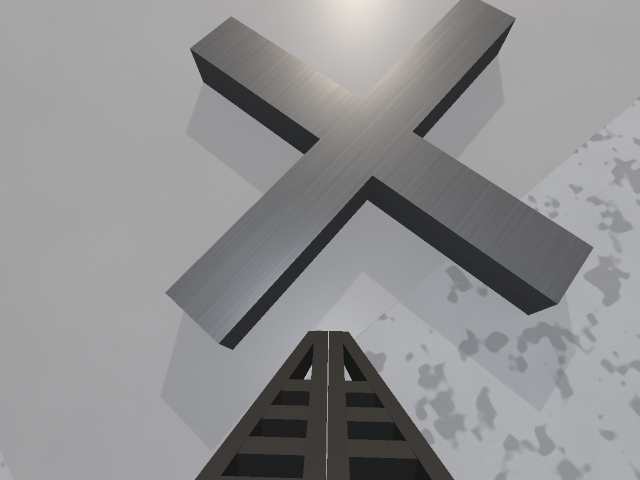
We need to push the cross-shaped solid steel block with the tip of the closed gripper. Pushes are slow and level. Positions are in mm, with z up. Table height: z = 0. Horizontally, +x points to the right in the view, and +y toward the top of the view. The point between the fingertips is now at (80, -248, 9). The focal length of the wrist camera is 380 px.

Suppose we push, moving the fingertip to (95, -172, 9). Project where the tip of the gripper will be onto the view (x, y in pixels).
(372, 104)

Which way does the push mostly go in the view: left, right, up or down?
up

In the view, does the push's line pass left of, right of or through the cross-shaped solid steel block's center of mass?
Through it

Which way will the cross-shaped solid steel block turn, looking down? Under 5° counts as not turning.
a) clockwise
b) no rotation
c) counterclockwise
b

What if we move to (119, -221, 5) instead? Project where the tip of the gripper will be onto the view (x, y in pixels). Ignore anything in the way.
(463, 247)

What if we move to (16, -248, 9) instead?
(83, 339)

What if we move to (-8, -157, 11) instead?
(71, 68)
